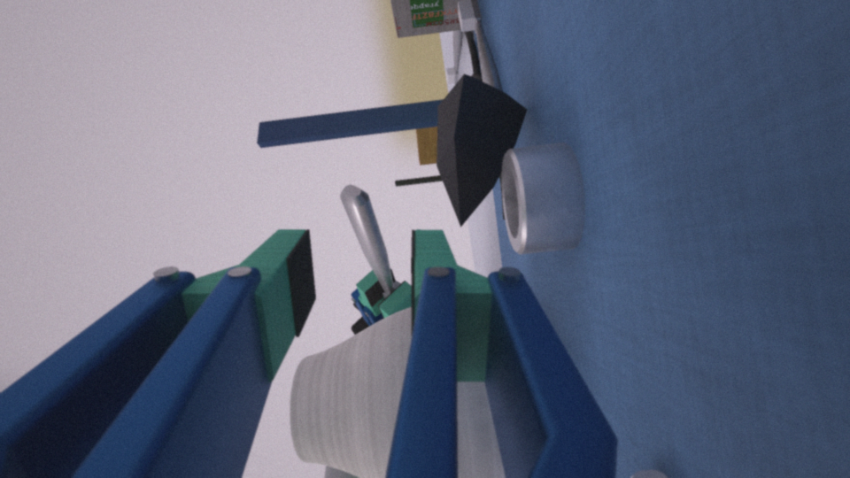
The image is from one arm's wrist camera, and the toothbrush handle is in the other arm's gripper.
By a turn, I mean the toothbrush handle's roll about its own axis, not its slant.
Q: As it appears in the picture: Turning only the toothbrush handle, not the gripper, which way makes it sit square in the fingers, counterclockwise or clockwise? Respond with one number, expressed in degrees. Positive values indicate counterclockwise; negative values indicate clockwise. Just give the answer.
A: -12
